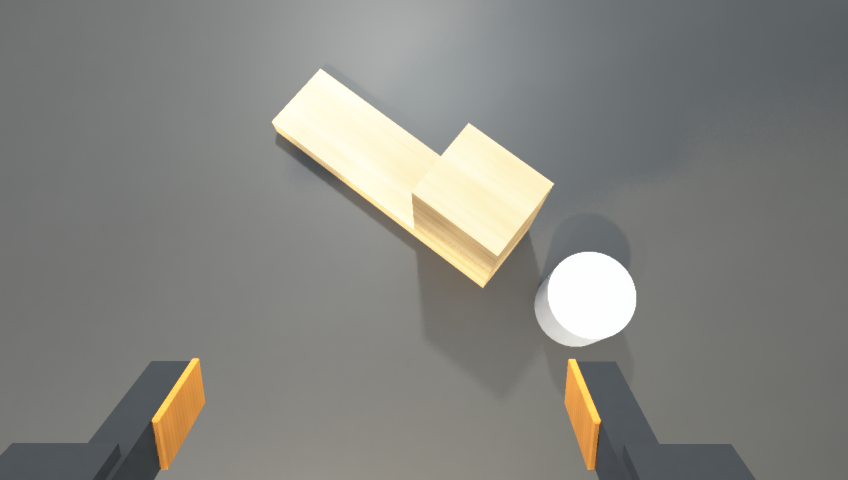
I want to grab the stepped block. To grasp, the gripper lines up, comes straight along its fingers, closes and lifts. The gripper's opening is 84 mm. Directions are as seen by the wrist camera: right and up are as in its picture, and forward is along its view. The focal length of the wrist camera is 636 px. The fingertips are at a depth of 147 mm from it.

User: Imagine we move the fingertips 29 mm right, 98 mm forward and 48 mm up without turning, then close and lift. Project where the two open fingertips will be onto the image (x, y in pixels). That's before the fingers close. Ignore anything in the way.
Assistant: (366, 200) and (584, 200)

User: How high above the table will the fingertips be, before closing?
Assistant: 38 mm

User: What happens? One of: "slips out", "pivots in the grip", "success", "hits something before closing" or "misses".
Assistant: success

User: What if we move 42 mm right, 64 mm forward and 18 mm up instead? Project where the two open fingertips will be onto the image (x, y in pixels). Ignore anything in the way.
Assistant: (397, 282) and (650, 282)

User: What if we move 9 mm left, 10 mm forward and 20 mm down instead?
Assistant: (179, 452) and (519, 453)

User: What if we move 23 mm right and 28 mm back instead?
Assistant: (271, 412) and (719, 413)

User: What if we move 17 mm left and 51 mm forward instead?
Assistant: (206, 344) and (475, 344)

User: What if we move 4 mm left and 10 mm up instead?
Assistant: (186, 338) and (549, 338)

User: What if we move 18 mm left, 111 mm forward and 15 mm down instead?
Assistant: (254, 355) and (461, 355)

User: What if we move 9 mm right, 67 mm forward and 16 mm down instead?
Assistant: (297, 384) and (546, 384)

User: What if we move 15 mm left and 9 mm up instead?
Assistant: (139, 343) and (502, 343)
